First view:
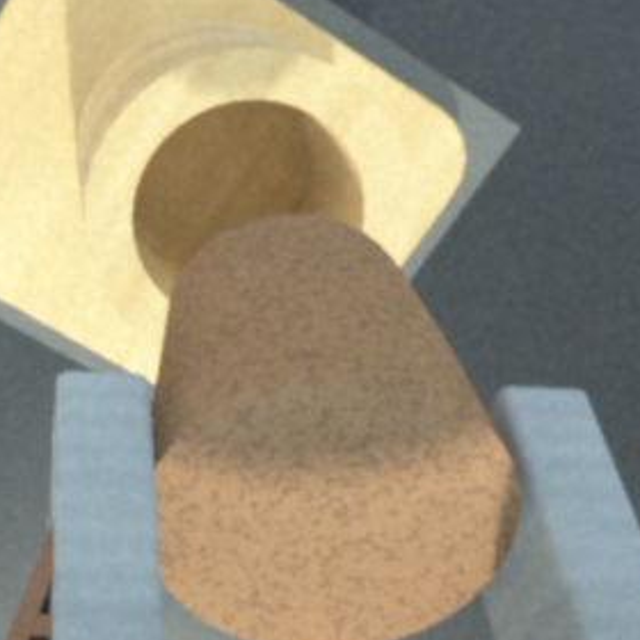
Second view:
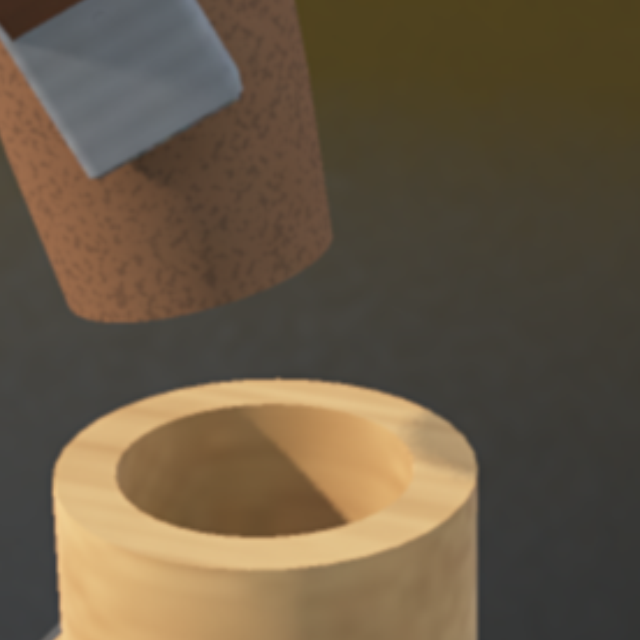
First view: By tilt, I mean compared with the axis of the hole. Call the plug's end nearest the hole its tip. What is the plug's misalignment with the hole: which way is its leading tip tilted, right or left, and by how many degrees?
Right, 5 degrees
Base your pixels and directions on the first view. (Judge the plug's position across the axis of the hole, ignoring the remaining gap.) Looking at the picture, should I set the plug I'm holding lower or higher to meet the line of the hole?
higher
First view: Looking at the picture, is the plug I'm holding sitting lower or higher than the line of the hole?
lower
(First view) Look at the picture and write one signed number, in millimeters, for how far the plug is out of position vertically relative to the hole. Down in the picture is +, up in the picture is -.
+6.1 mm
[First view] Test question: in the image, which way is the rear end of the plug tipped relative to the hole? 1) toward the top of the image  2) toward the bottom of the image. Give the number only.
2
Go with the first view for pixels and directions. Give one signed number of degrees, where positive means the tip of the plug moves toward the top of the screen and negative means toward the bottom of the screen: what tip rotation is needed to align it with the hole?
-12
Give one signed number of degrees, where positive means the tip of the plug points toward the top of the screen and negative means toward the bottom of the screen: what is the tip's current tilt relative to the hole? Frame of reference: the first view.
12
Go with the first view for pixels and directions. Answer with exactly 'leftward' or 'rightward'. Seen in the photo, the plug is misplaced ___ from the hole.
rightward
